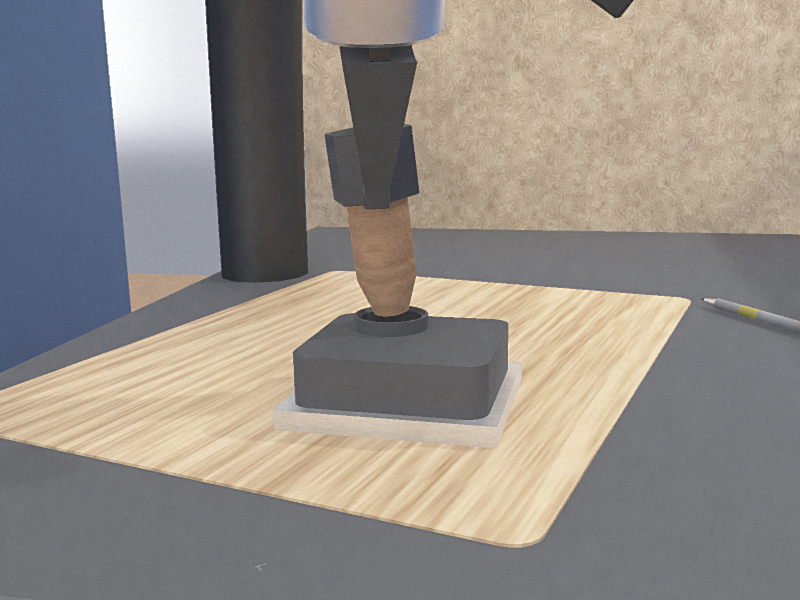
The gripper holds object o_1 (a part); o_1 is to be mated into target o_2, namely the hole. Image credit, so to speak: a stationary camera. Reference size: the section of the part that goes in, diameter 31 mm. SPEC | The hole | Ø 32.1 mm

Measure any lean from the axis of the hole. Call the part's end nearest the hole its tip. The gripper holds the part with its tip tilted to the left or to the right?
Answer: The tip is tilted to the right.
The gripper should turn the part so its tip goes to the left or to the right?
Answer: So the tip goes to the left.
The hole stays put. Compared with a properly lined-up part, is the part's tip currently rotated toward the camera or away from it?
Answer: The tip is rotated 4° away from the camera.
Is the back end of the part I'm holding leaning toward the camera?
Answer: Yes.
